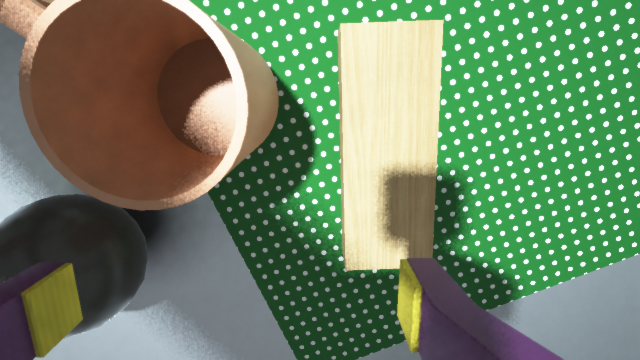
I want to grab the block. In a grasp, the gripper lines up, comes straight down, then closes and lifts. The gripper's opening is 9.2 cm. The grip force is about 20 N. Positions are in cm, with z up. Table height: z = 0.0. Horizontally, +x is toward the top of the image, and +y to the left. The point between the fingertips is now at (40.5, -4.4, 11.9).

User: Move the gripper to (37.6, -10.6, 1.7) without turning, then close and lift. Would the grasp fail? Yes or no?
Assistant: No
